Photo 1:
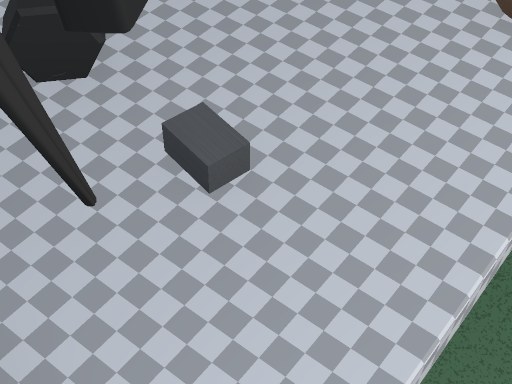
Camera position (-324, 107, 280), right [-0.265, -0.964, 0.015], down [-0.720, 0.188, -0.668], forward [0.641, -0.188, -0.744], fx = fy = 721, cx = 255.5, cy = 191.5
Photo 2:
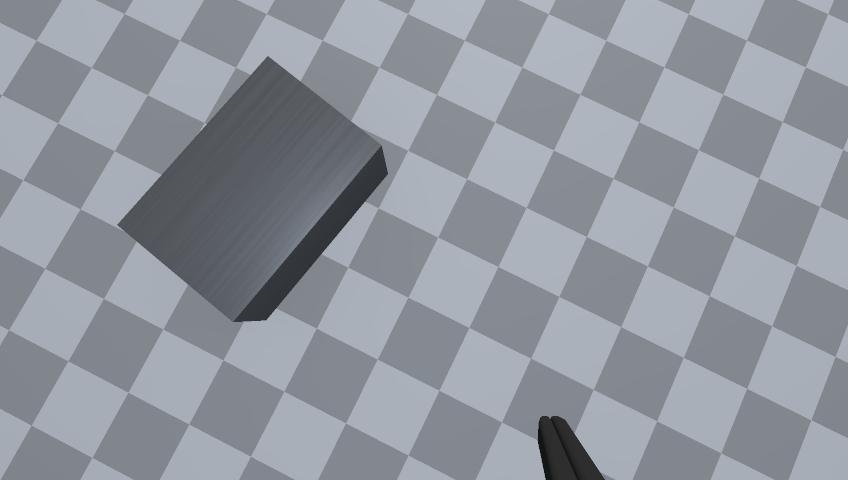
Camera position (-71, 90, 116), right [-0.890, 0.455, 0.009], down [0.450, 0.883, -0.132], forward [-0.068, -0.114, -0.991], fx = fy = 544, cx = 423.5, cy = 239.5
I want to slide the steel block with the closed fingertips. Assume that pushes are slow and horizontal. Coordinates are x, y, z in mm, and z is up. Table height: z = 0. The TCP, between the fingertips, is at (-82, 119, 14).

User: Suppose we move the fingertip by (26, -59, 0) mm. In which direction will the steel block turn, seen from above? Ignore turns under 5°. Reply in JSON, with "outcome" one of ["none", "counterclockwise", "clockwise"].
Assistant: {"outcome": "none"}

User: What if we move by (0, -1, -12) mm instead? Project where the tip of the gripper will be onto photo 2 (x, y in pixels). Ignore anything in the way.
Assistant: (533, 409)

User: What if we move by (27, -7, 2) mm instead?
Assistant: (397, 467)
